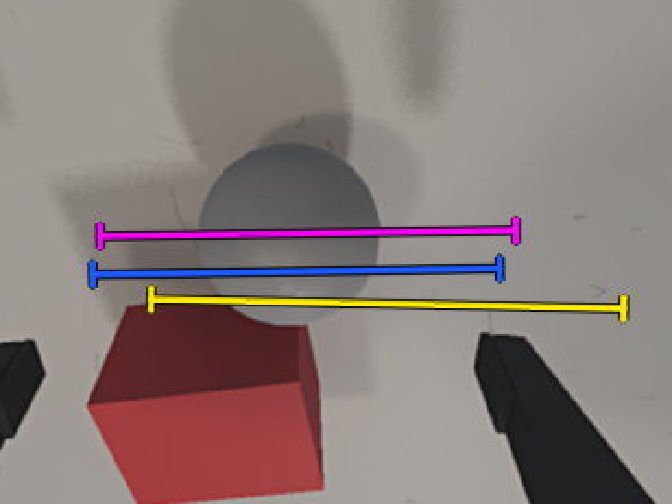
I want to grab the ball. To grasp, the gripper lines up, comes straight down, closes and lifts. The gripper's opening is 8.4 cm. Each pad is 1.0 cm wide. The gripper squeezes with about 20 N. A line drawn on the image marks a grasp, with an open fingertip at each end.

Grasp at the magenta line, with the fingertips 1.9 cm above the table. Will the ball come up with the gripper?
Yes
